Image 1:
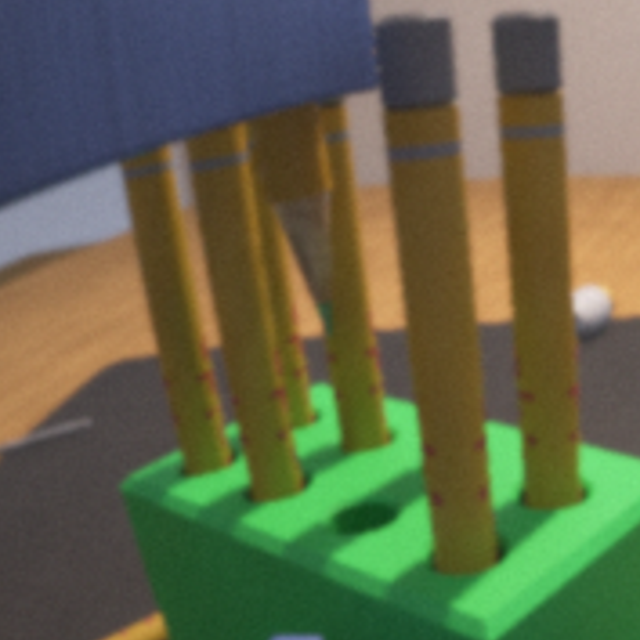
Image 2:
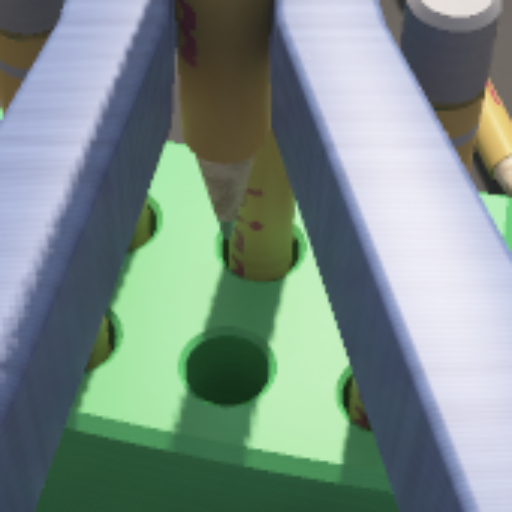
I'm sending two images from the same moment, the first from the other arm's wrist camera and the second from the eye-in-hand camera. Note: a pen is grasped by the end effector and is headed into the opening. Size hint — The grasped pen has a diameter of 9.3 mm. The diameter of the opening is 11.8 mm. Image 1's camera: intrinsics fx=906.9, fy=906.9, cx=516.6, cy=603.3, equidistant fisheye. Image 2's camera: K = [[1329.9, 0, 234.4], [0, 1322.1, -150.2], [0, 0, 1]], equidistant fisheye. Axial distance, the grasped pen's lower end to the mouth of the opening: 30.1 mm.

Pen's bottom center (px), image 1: (330, 335)
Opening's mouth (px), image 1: (361, 514)
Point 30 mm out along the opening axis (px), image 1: (332, 335)
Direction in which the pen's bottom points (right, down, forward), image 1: [0.12, 0.77, 0.62]
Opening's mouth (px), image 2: (227, 366)
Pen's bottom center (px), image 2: (227, 236)
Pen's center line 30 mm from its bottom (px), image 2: (224, 80)
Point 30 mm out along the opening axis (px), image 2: (228, 235)
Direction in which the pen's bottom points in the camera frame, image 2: [0.01, 0.76, 0.65]
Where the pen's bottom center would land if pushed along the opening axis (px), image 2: (225, 368)
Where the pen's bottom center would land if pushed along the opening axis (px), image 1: (359, 515)
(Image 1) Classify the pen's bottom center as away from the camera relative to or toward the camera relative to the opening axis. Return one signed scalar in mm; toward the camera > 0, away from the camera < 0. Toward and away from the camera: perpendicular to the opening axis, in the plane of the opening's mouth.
0.1
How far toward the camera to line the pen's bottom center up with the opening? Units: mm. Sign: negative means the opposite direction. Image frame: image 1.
-0.1
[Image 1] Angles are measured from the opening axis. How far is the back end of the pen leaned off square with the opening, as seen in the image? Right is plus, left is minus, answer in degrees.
-4°
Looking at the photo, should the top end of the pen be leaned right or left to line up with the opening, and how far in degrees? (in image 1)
Right, 4°
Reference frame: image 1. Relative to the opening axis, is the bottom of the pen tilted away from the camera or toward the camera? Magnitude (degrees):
Away, 4 degrees
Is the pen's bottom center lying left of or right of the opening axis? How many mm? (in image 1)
Left, 0.4 mm
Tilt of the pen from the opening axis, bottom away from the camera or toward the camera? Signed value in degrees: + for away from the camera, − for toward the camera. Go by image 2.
5
